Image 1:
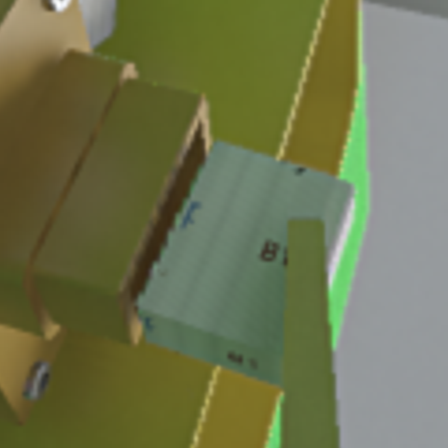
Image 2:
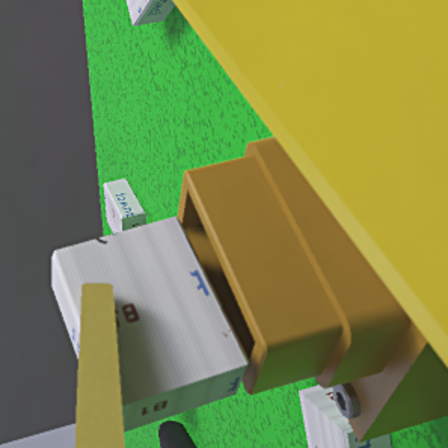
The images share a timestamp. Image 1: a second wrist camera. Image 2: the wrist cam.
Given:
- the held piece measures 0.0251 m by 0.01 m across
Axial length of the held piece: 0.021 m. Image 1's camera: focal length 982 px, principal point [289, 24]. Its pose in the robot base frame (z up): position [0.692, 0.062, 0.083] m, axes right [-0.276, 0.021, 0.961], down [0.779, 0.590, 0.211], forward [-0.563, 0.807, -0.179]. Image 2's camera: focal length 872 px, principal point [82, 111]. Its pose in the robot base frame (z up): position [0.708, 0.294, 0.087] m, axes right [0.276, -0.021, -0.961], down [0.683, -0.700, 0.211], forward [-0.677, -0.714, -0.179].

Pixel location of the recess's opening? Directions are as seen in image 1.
[171, 217]
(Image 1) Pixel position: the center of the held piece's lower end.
[177, 236]
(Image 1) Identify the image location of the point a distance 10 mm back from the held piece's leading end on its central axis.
[249, 259]
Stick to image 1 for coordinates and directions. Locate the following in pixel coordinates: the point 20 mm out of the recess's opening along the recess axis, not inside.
[315, 255]
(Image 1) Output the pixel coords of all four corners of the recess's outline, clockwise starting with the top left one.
[201, 115], [206, 159], [140, 325], [129, 287]
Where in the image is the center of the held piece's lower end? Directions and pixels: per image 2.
[208, 301]
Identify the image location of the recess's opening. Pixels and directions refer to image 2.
[214, 280]
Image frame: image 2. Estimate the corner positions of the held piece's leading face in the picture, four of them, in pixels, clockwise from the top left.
[180, 220], [249, 360], [239, 387], [174, 251]
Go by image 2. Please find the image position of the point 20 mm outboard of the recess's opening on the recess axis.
[86, 313]
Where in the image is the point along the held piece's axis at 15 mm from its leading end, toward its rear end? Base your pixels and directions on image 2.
[114, 330]
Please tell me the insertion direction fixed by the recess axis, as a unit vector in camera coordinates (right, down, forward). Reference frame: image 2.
[0.96, -0.21, 0.18]
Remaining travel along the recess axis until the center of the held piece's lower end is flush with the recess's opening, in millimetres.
1.9 mm
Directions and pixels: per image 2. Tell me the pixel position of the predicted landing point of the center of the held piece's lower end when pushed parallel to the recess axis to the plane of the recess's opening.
[221, 298]
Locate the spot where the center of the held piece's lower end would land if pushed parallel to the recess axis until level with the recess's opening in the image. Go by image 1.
[163, 232]
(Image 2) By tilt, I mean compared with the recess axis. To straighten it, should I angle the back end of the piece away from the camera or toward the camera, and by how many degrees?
Away from the camera, 2 degrees
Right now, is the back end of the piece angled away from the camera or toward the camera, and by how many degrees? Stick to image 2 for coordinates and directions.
Toward the camera, 2 degrees
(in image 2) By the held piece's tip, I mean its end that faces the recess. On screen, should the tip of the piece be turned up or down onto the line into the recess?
down
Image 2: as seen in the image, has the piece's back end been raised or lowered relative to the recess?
it's been lowered.
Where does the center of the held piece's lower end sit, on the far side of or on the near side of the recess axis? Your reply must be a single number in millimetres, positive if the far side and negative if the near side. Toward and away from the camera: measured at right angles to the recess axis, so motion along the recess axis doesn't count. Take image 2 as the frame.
-0.6
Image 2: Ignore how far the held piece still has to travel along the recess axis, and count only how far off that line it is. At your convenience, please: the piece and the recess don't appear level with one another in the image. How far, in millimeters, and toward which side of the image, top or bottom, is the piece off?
Toward the bottom, 2.8 mm
